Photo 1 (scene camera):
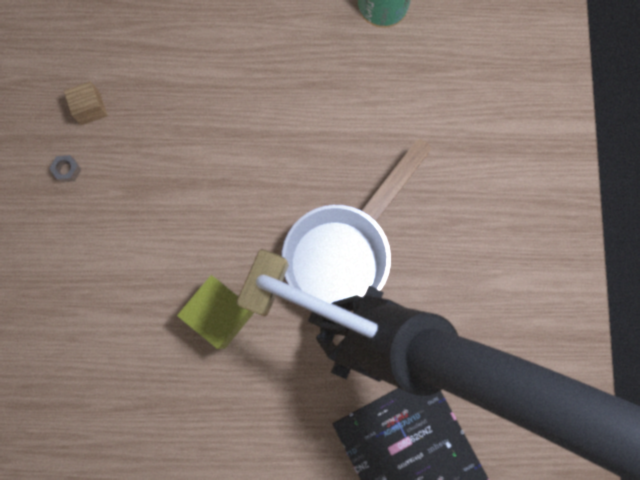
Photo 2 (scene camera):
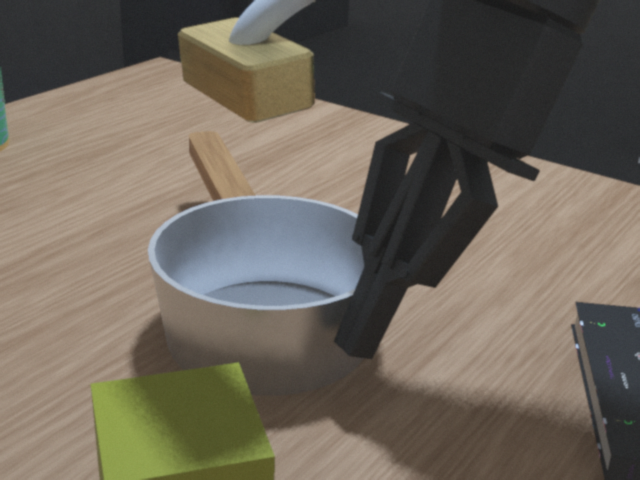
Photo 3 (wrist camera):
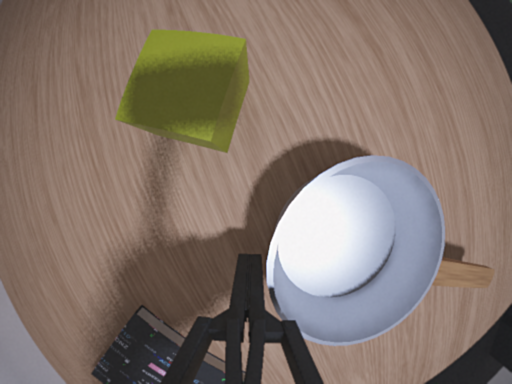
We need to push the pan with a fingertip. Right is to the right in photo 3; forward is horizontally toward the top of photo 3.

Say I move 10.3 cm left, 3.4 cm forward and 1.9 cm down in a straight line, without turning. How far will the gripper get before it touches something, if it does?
All the way
